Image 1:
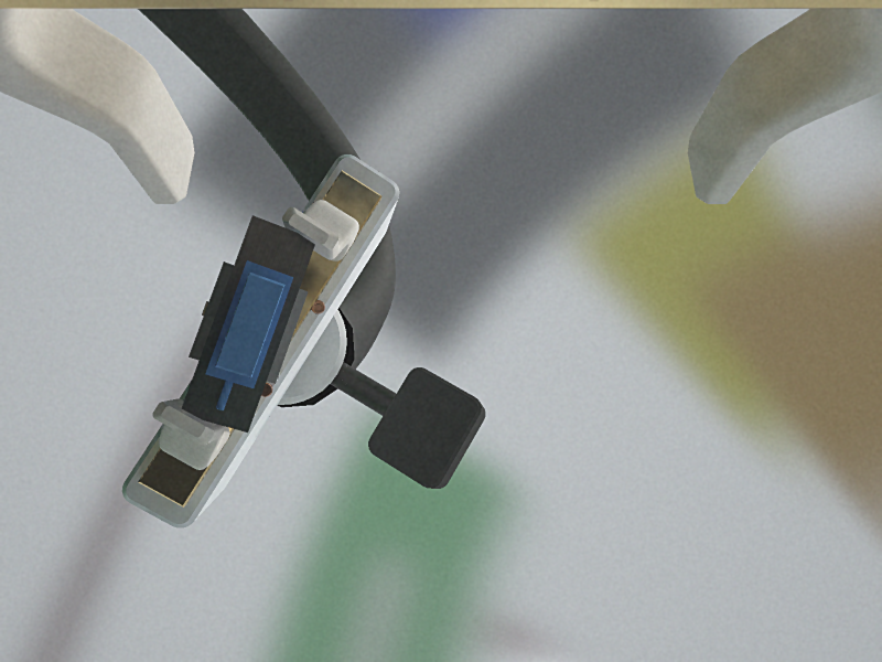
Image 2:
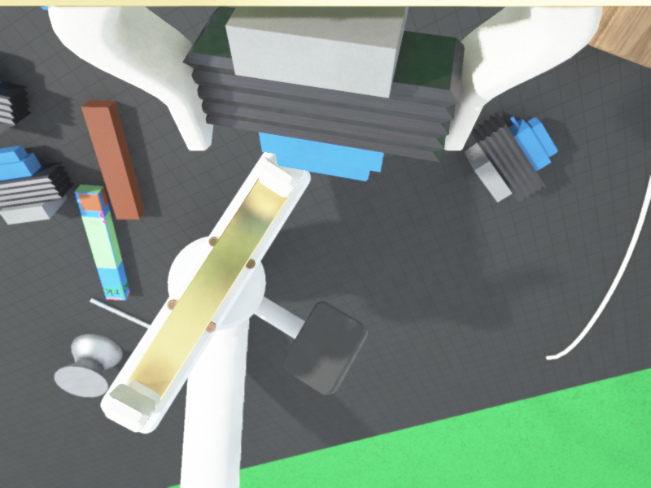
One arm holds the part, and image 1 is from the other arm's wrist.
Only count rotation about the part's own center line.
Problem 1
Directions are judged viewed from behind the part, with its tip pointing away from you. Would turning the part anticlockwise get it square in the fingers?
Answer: yes
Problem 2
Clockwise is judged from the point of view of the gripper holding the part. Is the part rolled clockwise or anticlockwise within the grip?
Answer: clockwise
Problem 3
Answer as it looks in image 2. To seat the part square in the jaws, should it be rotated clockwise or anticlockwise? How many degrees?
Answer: 13 deg anticlockwise
